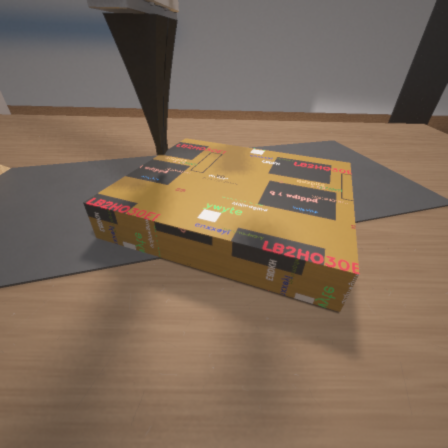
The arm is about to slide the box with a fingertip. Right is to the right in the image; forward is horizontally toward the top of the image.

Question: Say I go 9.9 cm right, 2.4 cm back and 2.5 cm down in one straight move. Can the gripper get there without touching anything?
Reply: No.
